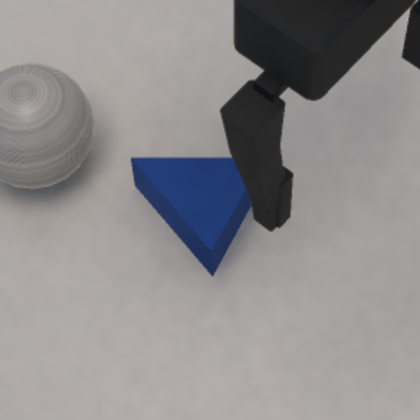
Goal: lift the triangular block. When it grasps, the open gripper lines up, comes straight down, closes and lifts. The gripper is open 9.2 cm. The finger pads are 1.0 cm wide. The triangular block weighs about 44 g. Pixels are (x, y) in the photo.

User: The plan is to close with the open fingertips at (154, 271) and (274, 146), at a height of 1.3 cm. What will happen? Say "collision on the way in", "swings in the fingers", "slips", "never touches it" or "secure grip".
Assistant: secure grip
